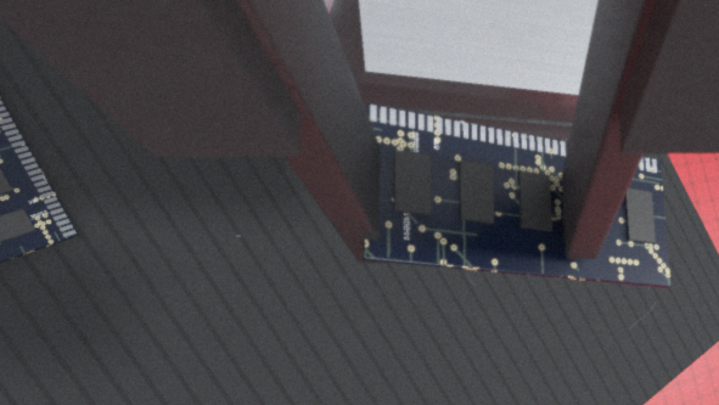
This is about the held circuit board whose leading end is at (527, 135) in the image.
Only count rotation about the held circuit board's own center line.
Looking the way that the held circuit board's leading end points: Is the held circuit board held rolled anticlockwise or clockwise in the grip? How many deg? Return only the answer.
clockwise, 22 deg

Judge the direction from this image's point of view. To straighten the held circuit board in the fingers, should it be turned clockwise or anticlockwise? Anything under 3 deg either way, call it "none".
anticlockwise

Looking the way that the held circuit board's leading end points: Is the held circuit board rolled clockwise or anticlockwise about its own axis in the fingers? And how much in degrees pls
clockwise, 22 deg

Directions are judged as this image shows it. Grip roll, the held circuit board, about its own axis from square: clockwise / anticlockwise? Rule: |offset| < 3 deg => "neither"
clockwise
